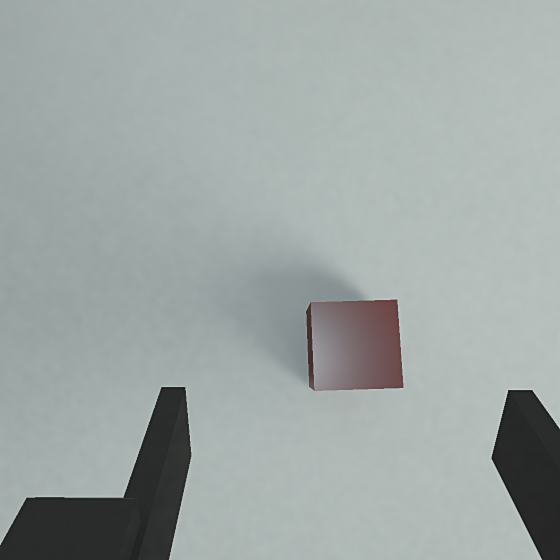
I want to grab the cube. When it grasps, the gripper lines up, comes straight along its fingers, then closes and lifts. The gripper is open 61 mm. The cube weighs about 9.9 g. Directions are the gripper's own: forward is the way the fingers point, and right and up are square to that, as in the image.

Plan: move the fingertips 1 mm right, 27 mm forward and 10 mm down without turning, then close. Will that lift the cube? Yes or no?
Yes
